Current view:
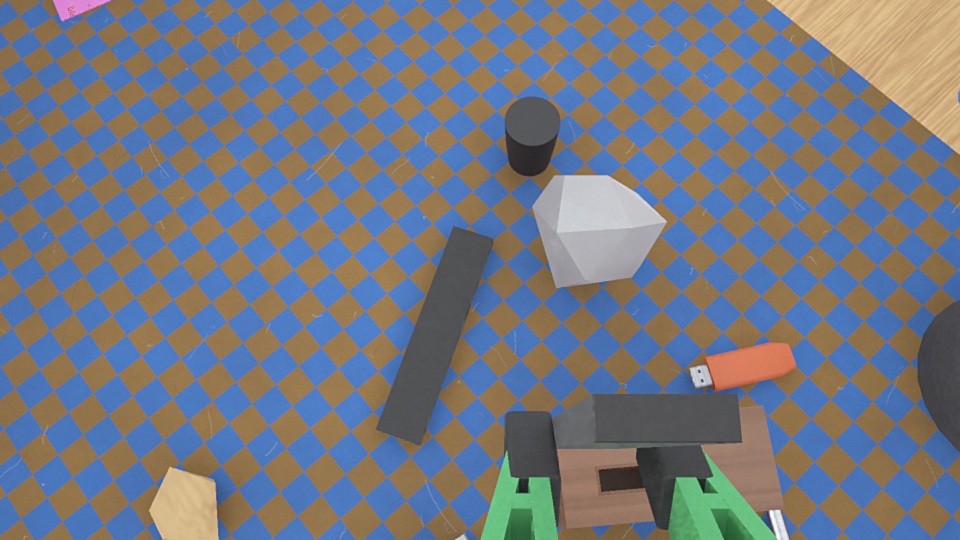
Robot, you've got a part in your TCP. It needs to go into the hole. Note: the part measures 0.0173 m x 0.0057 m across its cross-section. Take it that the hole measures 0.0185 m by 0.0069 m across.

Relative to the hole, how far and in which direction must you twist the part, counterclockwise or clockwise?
Twist it 4.9° counterclockwise.

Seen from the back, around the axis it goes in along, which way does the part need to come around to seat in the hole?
Counterclockwise

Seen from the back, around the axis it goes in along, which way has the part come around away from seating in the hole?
Clockwise

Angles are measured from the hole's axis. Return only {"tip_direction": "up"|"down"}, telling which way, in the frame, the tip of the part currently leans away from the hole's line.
{"tip_direction": "up"}

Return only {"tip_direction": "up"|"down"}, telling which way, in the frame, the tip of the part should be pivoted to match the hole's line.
{"tip_direction": "down"}

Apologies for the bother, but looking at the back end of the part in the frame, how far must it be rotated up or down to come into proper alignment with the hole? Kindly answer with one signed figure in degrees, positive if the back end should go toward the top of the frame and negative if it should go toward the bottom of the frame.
+3.9°

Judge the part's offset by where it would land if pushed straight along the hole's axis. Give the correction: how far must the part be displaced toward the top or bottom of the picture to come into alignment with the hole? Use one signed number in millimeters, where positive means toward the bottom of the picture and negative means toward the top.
+7.2 mm

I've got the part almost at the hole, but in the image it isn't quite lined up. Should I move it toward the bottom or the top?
bottom

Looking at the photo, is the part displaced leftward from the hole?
Yes
